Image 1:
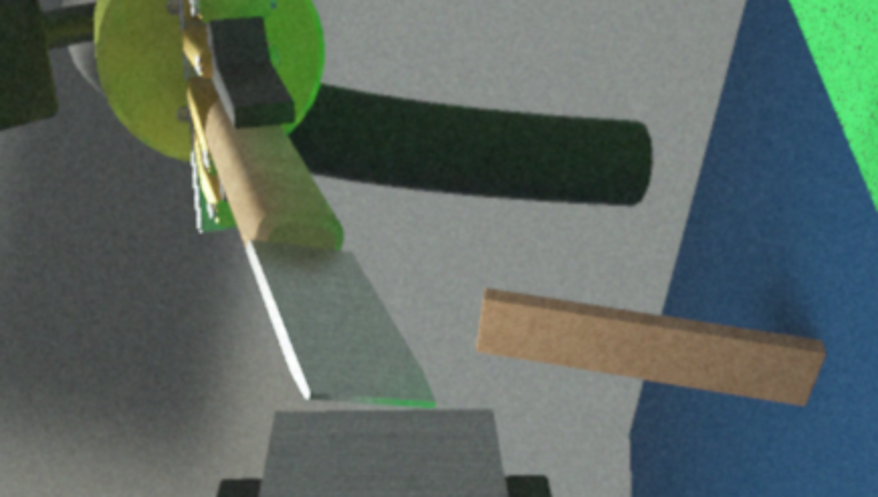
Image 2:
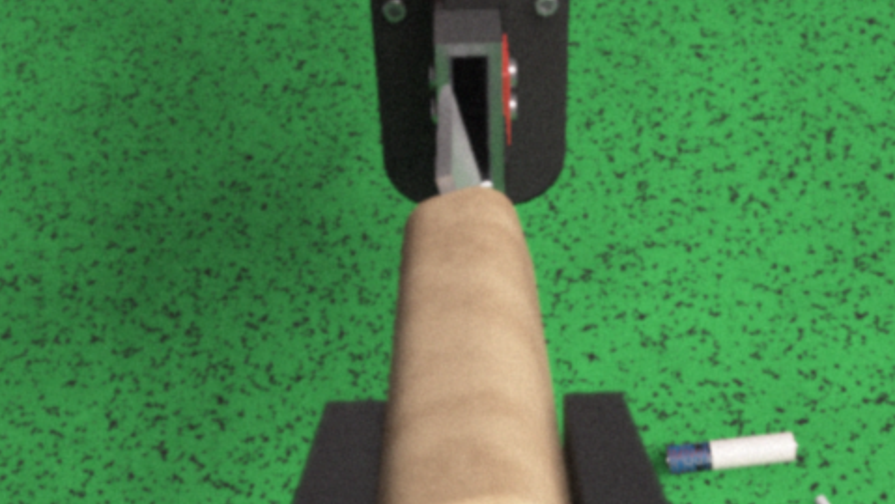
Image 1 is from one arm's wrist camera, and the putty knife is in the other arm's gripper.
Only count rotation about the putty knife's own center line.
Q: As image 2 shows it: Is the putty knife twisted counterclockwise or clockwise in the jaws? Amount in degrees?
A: 16° counterclockwise
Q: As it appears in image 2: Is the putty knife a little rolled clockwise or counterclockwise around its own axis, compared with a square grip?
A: counterclockwise
